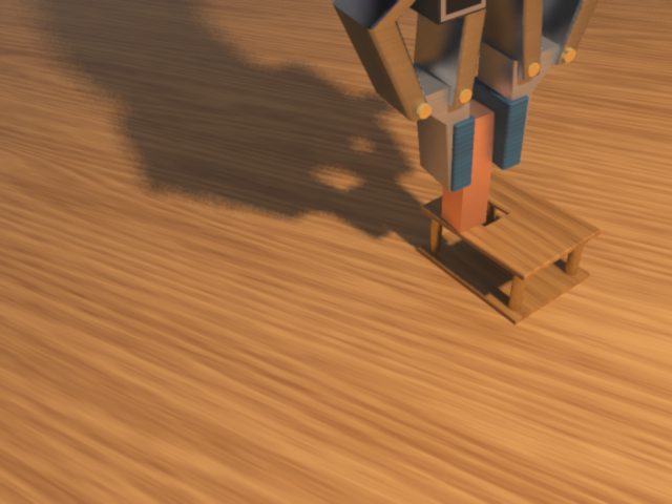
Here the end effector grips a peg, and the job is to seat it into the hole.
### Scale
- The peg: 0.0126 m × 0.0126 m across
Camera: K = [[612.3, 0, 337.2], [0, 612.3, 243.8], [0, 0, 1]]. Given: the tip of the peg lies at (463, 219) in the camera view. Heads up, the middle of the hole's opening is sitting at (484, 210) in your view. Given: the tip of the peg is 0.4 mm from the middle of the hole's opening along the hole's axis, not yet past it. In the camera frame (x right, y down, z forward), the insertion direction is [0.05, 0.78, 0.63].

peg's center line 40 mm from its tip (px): (469, 132)
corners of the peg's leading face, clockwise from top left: (441, 216), (466, 206), (485, 222), (460, 233)
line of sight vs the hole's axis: 54.8 degrees
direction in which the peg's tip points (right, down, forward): [0.07, 0.77, 0.64]
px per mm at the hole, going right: 2.5
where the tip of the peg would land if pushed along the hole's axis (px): (463, 220)
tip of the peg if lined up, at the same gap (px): (484, 209)
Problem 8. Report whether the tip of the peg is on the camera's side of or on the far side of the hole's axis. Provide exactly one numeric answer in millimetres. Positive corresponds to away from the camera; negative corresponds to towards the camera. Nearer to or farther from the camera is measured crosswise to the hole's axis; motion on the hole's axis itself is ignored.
-8.1
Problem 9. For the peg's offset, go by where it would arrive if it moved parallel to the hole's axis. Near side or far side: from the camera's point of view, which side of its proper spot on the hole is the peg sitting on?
Near side
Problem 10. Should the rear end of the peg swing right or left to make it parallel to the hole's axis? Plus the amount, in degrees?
right, 1.1 degrees
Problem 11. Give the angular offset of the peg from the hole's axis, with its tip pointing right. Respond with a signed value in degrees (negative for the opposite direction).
+1.1
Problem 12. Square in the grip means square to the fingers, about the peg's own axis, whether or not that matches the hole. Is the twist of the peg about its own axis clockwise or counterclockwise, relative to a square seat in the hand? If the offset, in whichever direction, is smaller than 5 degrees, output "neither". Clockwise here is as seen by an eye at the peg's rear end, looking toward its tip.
neither
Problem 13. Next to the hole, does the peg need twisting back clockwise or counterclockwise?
counterclockwise
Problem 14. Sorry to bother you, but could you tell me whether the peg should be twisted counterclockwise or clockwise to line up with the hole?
Counterclockwise
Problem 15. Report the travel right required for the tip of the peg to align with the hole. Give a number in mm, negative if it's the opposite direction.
+8.0
